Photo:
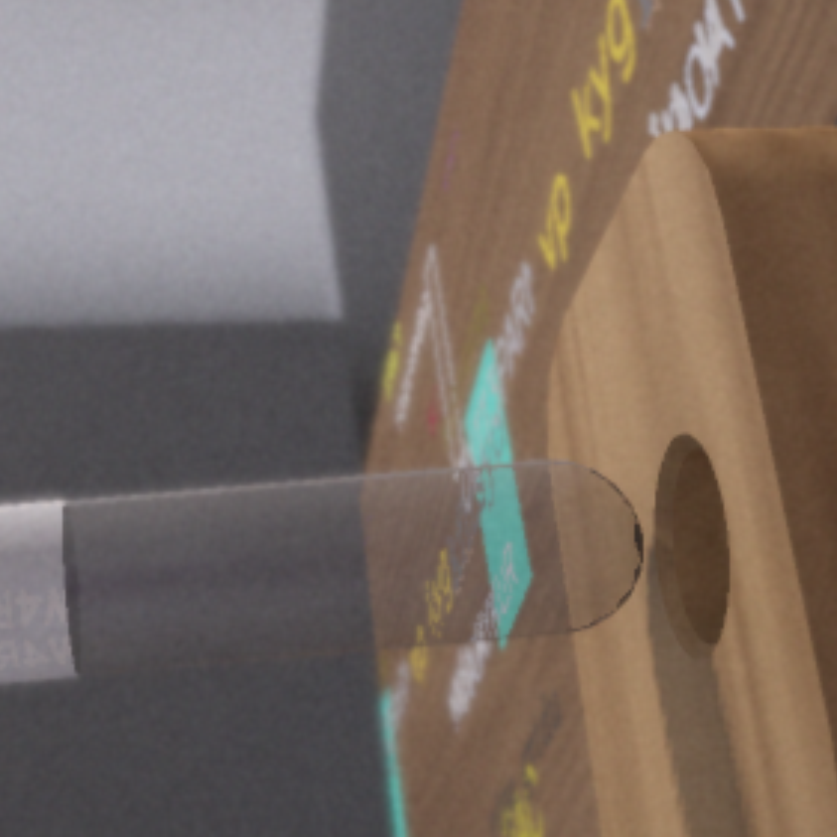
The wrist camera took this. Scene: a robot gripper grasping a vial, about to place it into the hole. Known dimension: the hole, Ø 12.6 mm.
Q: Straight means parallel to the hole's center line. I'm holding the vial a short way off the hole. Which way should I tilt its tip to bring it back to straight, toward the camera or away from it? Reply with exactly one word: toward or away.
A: away
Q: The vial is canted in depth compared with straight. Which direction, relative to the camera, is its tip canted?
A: Toward the camera
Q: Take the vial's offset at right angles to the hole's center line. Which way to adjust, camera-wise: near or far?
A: Near.
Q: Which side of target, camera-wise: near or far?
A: Far.
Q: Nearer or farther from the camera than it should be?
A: farther
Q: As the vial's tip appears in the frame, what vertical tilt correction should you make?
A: Tip tilted down
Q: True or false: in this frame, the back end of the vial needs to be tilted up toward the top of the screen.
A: True
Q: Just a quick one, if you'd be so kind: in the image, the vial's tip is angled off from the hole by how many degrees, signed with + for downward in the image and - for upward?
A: -3°
